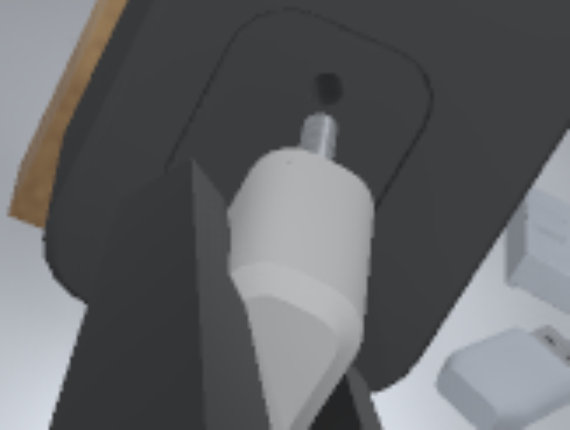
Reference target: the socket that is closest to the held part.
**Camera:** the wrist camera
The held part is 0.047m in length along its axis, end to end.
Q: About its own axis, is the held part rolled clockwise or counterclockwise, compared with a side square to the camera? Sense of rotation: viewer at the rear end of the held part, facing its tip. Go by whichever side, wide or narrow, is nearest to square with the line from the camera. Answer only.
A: clockwise
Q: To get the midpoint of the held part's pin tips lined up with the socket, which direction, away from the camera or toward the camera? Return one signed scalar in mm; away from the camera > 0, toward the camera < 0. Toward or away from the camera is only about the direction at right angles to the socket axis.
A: -0.8
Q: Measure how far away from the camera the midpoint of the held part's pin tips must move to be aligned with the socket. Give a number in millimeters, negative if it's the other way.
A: -0.8
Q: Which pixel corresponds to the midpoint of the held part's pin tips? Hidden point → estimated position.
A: (288, 182)
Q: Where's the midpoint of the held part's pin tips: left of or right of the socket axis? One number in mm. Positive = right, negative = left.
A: -1.7
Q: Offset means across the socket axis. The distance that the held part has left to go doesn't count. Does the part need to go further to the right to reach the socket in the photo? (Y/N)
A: Y
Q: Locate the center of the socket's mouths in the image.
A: (295, 145)
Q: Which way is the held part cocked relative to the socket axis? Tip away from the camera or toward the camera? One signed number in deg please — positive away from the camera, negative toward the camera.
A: 2.3
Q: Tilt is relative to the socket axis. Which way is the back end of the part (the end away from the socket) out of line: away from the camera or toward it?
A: Toward it
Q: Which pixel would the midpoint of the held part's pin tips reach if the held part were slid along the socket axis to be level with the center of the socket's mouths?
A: (284, 151)
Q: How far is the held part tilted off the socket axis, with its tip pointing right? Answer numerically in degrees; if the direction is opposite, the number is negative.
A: 9.6
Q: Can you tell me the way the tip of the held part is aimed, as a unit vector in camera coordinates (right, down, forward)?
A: [0.17, -0.37, 0.91]
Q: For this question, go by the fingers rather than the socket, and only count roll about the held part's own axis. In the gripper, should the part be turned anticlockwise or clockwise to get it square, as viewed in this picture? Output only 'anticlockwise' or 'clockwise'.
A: clockwise
